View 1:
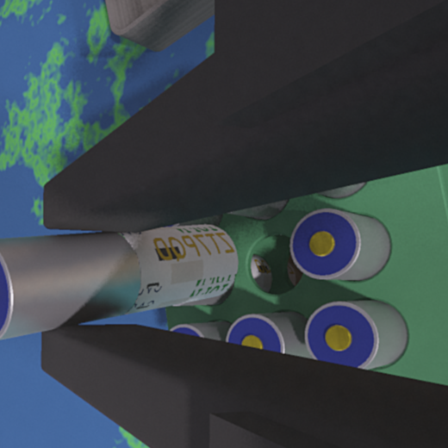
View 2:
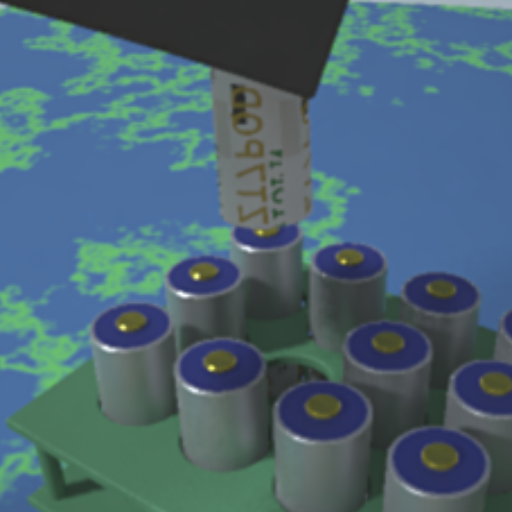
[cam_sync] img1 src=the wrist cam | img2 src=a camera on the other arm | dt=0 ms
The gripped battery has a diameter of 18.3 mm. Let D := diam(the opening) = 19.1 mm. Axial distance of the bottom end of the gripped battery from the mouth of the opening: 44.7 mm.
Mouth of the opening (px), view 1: (274,264)
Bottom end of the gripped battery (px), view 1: (207,260)
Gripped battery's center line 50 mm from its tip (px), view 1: (49,282)
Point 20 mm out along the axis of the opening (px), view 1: (240,262)
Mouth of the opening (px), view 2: (290,379)
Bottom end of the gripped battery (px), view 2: (266,212)
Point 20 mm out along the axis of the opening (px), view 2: (290,306)
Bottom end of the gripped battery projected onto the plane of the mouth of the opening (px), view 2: (270,390)
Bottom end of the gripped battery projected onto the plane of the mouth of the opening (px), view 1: (292,265)
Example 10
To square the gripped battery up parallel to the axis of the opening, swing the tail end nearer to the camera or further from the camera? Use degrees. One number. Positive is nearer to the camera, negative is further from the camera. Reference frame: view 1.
2.7
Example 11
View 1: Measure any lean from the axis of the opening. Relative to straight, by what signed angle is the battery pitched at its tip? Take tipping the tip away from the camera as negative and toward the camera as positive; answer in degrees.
+2.7°
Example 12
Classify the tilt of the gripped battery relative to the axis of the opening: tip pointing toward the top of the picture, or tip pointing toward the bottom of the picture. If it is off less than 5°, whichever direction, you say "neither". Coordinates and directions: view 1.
Up
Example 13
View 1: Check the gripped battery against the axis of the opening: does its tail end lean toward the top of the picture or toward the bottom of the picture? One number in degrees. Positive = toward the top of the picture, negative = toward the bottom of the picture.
-6.8
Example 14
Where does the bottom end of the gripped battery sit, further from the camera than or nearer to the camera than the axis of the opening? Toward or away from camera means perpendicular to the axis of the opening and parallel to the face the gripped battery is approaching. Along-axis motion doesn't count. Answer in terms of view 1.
Nearer
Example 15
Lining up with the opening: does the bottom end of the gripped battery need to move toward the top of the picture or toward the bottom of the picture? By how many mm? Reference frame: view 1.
Up, 0.1 mm
